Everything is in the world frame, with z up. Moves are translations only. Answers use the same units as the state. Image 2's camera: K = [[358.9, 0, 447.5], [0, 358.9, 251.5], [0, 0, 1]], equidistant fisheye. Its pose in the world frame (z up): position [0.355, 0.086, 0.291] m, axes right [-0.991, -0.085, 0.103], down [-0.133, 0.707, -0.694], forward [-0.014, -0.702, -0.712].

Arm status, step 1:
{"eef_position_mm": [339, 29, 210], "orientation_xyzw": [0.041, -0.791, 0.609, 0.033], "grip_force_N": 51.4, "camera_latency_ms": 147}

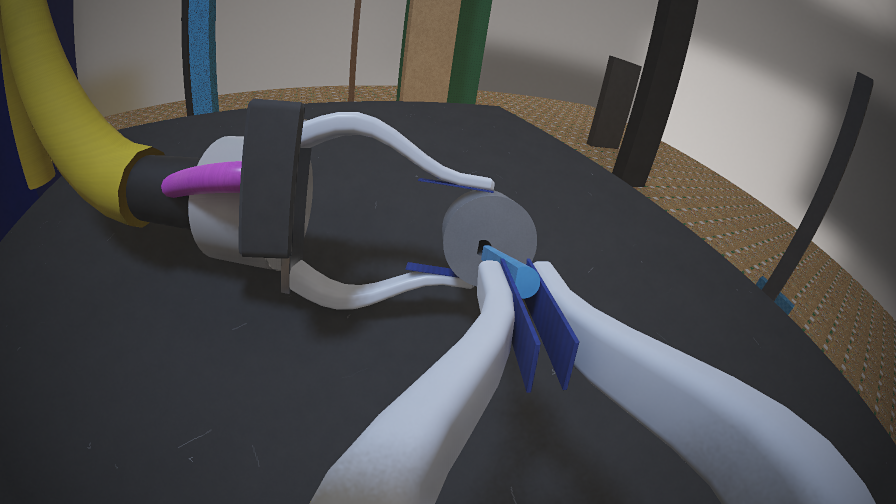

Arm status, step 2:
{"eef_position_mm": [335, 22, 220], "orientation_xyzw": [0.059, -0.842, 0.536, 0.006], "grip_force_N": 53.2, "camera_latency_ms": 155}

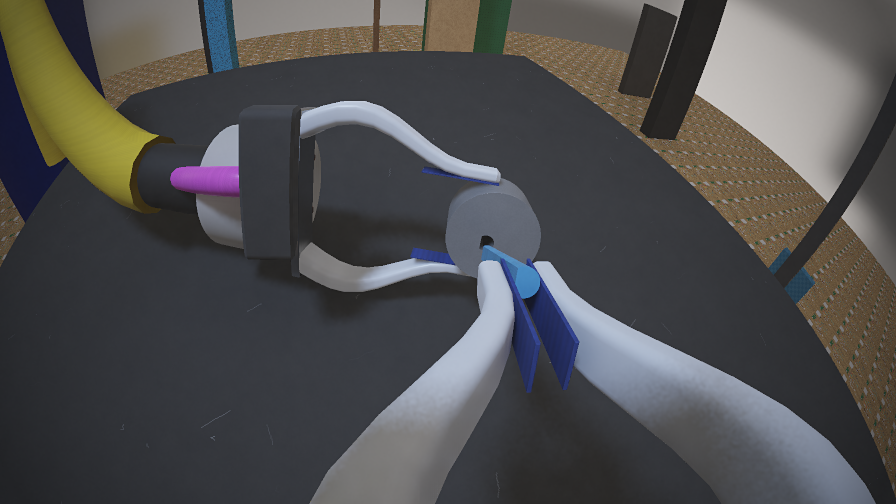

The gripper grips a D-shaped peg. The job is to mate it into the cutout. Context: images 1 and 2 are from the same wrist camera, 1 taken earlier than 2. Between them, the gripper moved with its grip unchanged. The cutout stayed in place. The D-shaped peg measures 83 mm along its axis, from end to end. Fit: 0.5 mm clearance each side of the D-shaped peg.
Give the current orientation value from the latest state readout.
[0.059, -0.842, 0.536, 0.006]
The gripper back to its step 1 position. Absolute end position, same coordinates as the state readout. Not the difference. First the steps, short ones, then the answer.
Now at [335, 22, 220]
Move by [4, 7, -10]
x: 335 + 4 = 339
y: 22 + 7 = 29
z: 220 - 10 = 210
=> [339, 29, 210]
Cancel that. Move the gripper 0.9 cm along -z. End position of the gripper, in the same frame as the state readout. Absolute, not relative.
[335, 22, 211]
